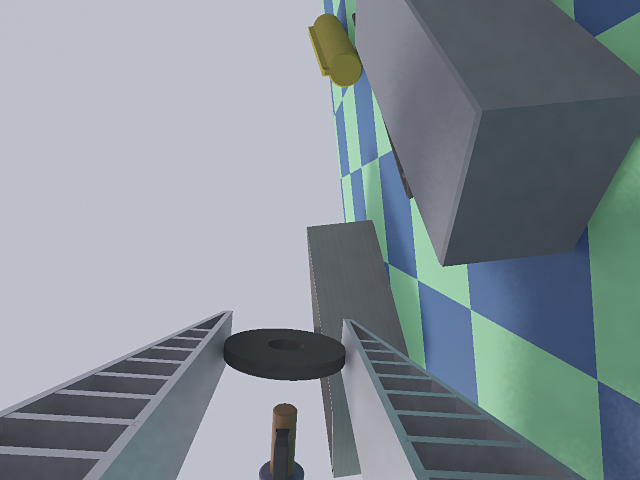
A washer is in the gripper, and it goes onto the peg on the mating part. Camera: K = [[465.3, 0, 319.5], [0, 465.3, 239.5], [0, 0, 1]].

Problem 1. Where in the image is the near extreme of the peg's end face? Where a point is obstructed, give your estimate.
(284, 414)
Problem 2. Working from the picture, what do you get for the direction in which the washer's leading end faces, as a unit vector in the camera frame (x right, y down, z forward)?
[-0.08, 0.99, 0.07]
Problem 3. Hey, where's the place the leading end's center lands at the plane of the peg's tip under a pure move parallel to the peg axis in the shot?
(281, 410)
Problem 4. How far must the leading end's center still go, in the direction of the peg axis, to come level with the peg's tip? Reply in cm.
1.75 cm
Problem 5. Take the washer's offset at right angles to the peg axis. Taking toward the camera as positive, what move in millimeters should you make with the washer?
-1.2 mm
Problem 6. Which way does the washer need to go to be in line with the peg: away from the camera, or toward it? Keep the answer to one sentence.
It needs to go away from the camera.
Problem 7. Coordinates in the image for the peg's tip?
(285, 408)
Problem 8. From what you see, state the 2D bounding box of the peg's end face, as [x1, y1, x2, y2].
[274, 403, 295, 414]
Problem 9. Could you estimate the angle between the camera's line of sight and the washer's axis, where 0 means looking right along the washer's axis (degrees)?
71
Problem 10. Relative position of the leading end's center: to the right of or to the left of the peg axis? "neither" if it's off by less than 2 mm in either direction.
neither
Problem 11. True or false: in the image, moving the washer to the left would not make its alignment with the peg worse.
False
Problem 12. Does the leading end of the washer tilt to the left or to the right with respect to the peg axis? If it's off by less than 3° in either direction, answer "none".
none
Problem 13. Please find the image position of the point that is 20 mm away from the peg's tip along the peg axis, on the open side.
(288, 349)
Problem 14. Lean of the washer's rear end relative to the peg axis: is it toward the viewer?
no
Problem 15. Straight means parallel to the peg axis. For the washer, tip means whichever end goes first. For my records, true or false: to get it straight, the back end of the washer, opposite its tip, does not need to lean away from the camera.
True
